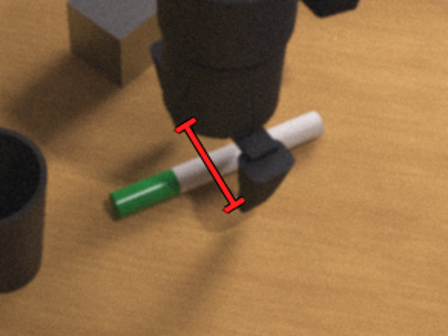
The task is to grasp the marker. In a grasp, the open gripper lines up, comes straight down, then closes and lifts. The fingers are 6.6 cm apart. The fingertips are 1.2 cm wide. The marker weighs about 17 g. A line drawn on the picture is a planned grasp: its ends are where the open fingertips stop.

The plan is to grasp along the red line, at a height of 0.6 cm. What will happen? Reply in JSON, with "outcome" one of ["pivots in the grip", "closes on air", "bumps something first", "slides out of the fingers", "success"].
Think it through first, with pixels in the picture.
Open fingertips: (185, 125) and (234, 205)
Way in: clear.
The fingers overlap it by 1.0 cm from their tips.
Width at the pads: 1.6 cm
Once gripped, the pads press on it head-on.
Weight: about 17 g
Center of mass: (218, 163), 0.5 cm horizontally from the middle of where it's gripped
The pads can hold that.
Answer: {"outcome": "success"}
